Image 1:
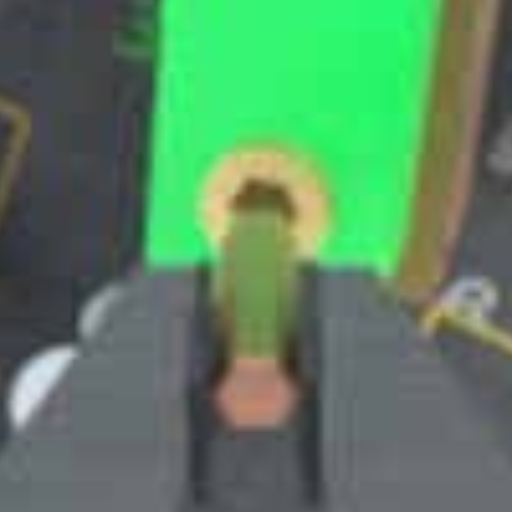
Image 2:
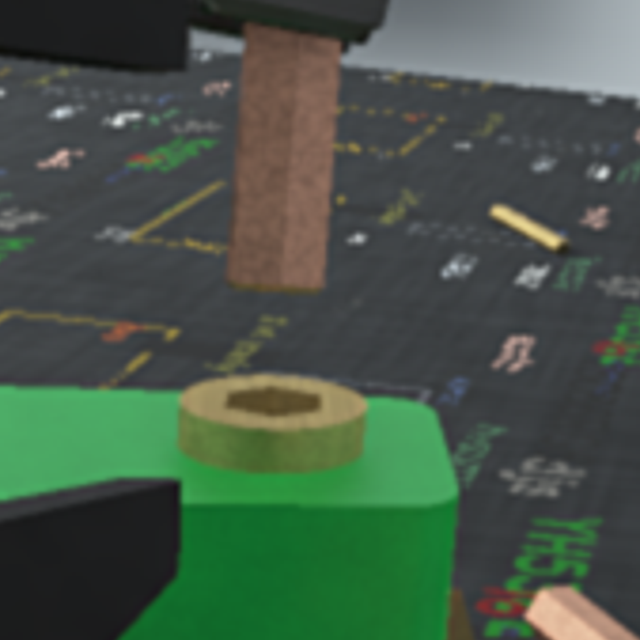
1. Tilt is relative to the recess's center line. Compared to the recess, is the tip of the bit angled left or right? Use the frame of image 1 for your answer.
Left.
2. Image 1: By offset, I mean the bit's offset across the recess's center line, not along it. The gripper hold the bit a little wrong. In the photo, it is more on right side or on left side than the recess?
Right side
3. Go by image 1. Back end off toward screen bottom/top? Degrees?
Toward screen bottom, 2°
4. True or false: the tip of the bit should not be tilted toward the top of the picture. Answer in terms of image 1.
True
